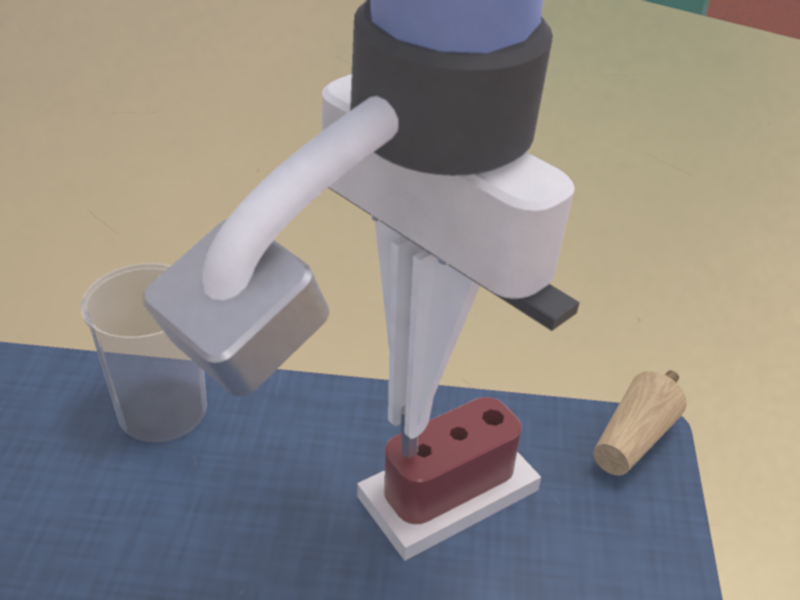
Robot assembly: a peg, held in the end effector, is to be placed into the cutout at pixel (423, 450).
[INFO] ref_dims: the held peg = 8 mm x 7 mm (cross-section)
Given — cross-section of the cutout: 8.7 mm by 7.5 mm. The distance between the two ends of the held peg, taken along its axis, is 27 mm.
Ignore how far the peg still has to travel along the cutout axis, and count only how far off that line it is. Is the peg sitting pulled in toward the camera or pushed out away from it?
Pulled in toward the camera, 4.4 mm.
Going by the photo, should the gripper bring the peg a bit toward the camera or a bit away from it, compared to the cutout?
A bit away from the camera, 4.4 mm.
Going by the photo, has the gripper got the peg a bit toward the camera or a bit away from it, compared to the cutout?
A bit toward the camera, 4.4 mm.
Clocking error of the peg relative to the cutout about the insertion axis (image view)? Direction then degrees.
CW 7 deg
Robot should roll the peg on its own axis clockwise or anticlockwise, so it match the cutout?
anticlockwise
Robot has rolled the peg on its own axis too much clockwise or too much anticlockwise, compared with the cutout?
clockwise
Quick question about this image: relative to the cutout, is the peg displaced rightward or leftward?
It's displaced leftward.
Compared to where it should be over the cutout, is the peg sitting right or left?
left
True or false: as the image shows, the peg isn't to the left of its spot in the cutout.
False
